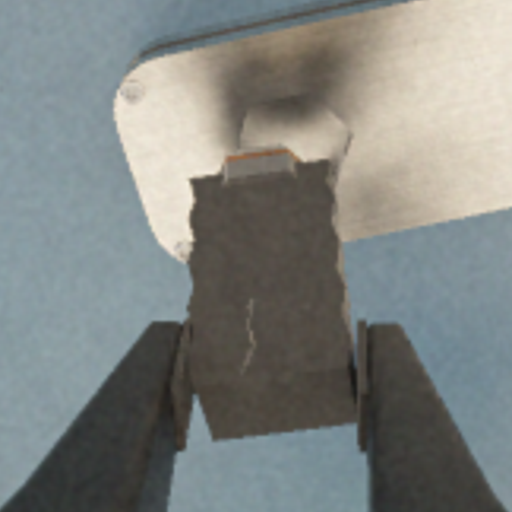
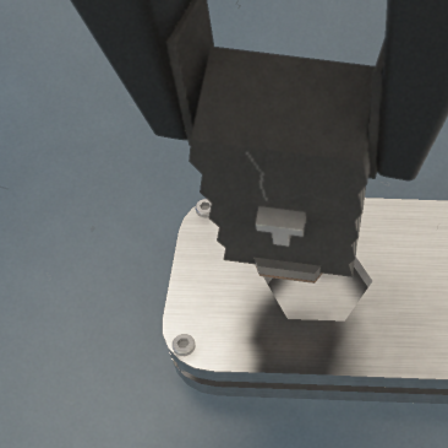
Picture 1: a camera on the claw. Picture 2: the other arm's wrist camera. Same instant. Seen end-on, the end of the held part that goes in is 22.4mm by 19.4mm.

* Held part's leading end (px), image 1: (264, 173)
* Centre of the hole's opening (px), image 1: (293, 146)
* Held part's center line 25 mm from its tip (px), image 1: (269, 272)
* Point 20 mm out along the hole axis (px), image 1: (291, 196)
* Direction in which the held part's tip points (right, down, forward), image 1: [-0.09, -0.66, 0.75]
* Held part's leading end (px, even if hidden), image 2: (294, 243)
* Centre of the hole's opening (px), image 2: (318, 279)
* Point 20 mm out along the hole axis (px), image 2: (319, 222)
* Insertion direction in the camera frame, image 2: [-0.02, 0.55, 0.83]
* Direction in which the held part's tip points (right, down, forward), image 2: [-0.01, 0.31, 0.95]
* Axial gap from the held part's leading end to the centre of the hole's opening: 11.3 mm
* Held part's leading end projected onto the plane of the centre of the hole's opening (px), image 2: (295, 274)
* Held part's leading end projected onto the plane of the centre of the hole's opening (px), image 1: (266, 146)

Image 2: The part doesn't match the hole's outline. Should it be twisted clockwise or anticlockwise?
anticlockwise

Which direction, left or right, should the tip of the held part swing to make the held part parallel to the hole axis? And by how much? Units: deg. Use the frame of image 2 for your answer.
0.4° left

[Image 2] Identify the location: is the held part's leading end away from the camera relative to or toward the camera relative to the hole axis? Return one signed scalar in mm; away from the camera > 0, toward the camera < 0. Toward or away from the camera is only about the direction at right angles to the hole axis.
1.4

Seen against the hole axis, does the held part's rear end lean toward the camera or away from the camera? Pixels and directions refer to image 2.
Toward

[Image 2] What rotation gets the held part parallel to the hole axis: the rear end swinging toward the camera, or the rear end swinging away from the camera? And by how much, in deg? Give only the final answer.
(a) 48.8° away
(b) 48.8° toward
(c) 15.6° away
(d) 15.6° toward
c
